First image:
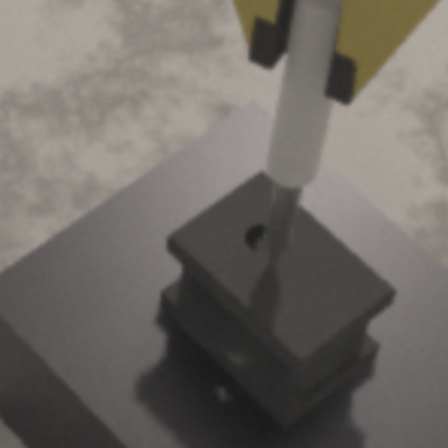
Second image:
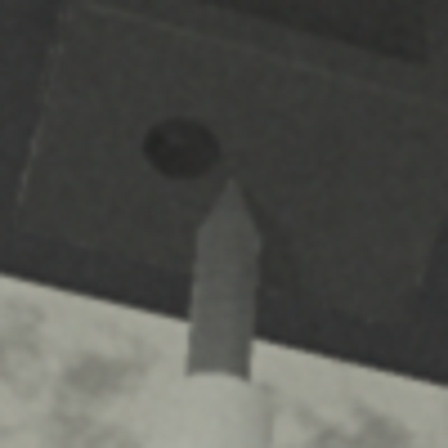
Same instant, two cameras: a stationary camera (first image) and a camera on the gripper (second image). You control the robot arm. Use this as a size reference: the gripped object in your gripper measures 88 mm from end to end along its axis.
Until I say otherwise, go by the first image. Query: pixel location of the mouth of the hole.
[261, 238]
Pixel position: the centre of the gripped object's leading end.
[273, 261]
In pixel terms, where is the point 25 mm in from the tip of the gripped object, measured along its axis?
[287, 191]
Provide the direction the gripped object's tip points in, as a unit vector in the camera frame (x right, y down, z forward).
[0.00, 0.59, 0.80]
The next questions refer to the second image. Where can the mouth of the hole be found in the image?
[182, 149]
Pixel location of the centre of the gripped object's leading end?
[233, 184]
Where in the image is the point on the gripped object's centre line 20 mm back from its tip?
[222, 317]
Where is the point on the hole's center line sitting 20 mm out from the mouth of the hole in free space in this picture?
[167, 281]
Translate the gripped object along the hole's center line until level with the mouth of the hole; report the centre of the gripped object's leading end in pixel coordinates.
[233, 183]
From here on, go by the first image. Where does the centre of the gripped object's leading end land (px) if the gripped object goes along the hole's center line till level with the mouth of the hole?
[273, 261]
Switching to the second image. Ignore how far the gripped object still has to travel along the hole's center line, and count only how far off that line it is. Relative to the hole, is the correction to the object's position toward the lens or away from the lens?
Toward the lens
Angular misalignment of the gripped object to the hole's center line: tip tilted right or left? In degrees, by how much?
0°
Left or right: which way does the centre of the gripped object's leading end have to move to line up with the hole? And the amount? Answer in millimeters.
5.1 mm left
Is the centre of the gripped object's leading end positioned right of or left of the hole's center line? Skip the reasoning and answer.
Right
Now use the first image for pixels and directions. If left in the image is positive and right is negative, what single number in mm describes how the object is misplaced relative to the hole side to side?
-3.1 mm
